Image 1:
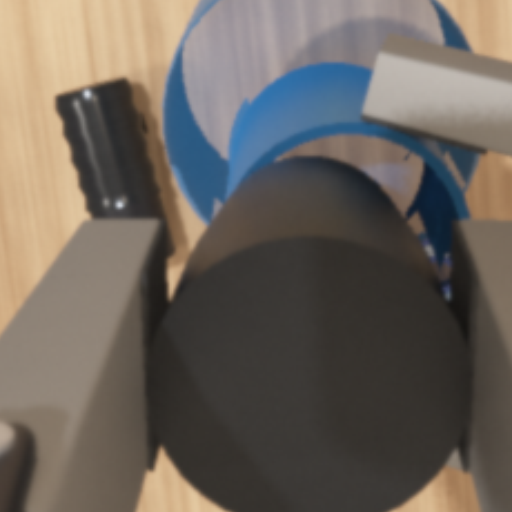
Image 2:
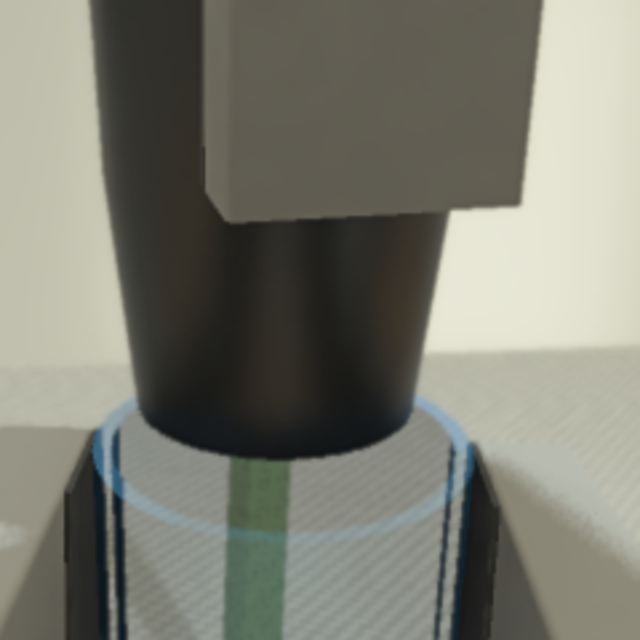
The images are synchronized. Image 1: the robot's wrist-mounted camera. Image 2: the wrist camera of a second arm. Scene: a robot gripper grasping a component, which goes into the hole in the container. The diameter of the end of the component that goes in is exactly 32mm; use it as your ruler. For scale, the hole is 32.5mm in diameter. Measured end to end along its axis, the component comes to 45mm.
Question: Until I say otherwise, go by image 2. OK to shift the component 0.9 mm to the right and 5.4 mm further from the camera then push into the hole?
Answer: No. That move goes the wrong way. Move the component 0.9 mm to the right and 5.4 mm nearer to the camera. Then push it straight in.
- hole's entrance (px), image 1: (347, 245)
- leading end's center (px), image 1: (309, 247)
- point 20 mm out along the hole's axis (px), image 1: (356, 297)
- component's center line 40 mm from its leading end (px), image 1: (309, 368)
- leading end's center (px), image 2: (274, 399)
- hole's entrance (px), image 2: (283, 443)
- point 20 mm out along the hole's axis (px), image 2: (289, 243)
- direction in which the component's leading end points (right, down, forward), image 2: [-0.01, 0.91, 0.42]
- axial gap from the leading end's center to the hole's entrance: 2.0 mm
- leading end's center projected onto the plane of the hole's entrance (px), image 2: (274, 418)
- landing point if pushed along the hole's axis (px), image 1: (308, 243)
